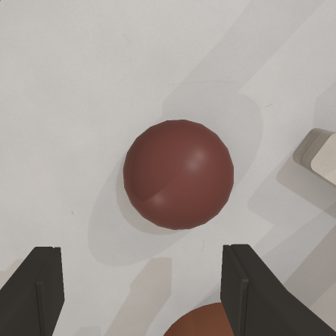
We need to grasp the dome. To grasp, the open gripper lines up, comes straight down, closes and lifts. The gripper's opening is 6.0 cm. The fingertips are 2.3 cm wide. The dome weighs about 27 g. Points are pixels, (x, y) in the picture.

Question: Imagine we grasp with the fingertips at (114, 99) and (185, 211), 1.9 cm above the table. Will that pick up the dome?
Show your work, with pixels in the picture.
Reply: Way in: a finger hits the dome at (197, 212).
Answer: No.
